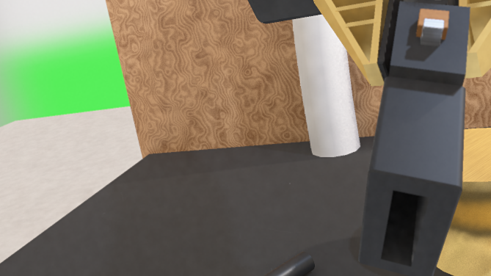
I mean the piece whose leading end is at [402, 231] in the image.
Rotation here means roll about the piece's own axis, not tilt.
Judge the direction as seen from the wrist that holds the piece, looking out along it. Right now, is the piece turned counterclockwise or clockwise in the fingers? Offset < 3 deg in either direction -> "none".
counterclockwise
